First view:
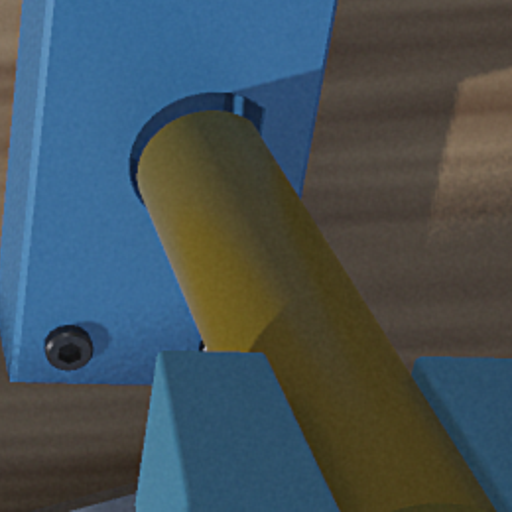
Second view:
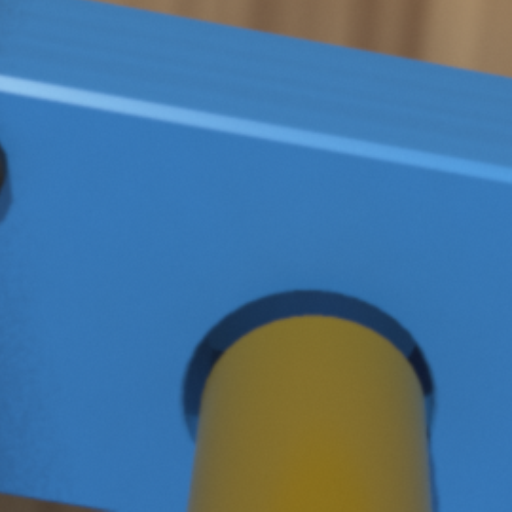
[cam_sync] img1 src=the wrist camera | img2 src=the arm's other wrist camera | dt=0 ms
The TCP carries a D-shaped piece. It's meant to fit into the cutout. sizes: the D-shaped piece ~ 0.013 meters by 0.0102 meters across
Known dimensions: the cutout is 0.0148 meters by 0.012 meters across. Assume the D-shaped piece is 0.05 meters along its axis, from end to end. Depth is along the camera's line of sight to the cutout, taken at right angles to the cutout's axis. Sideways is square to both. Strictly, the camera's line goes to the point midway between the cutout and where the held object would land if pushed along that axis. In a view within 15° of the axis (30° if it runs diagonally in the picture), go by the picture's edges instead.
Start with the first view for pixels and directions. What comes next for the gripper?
It's lined up and straight, so push it straight in.
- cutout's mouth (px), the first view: [207, 161]
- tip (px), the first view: [205, 170]
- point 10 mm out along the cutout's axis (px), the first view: [236, 217]
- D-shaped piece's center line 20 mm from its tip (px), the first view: [270, 294]
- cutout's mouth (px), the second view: [308, 404]
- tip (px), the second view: [313, 415]
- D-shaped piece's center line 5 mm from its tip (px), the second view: [311, 470]
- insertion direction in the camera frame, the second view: [-0.01, -0.27, 0.96]
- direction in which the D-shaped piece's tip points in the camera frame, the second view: [-0.01, -0.27, 0.96]
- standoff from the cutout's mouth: 2.1 mm
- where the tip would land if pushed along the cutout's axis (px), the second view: [313, 393]
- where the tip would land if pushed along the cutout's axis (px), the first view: [199, 159]
